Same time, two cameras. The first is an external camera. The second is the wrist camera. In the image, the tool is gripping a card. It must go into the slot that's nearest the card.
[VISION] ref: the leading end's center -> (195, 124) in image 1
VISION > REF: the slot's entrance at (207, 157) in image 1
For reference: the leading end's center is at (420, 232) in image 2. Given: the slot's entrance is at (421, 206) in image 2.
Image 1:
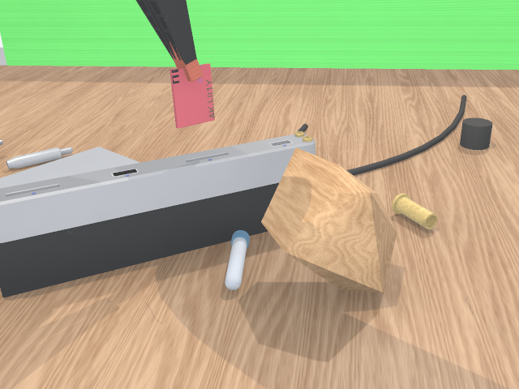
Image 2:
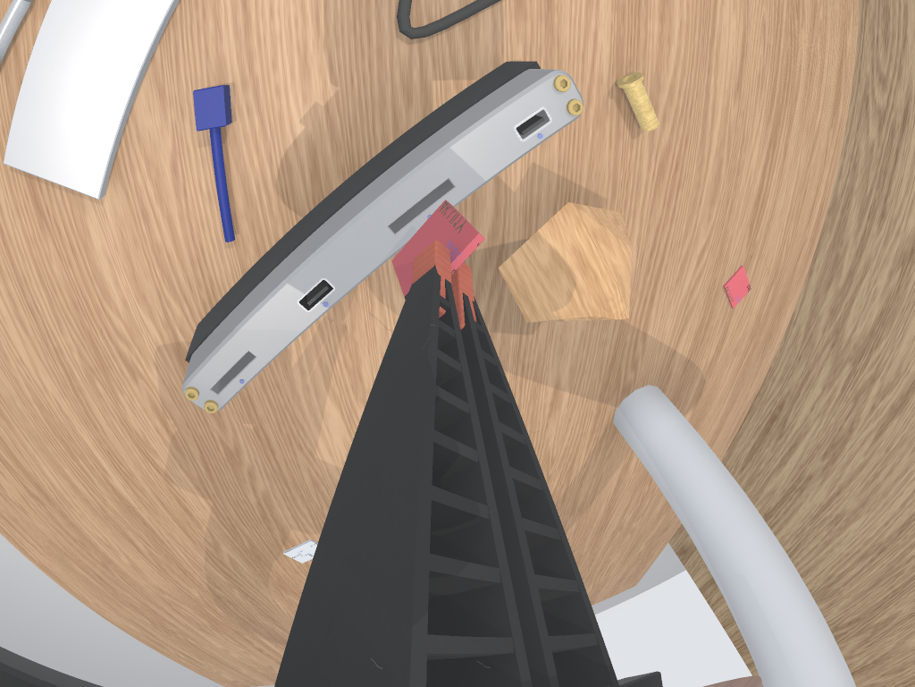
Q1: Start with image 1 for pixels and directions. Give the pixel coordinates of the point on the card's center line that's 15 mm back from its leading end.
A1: (193, 97)
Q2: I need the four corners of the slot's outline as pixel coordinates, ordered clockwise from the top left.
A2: (184, 160), (226, 152), (228, 154), (187, 162)
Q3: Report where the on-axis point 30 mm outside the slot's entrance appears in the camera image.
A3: (203, 106)
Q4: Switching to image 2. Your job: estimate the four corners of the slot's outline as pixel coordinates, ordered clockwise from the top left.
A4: (388, 226), (448, 179), (454, 187), (395, 234)
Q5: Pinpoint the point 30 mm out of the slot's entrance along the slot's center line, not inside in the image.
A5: (445, 237)
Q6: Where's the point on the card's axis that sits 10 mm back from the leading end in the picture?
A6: (427, 243)
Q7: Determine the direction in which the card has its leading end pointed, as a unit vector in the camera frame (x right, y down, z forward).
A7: [-0.26, -0.53, 0.81]
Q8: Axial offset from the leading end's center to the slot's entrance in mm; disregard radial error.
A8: 20.3 mm
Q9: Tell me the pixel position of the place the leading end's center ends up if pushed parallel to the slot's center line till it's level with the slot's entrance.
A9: (407, 211)
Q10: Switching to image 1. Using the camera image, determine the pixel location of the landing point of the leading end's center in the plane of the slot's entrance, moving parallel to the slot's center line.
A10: (198, 157)
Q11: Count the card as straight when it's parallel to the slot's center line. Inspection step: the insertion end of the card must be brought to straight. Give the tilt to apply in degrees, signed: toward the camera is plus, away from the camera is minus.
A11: -3°
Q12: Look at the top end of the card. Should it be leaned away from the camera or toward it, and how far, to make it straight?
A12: Toward the camera, 3 degrees
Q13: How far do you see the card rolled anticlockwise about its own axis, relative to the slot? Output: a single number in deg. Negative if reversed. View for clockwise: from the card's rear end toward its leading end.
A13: 11
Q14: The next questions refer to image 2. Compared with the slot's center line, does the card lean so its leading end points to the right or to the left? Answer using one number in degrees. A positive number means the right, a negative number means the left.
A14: 2
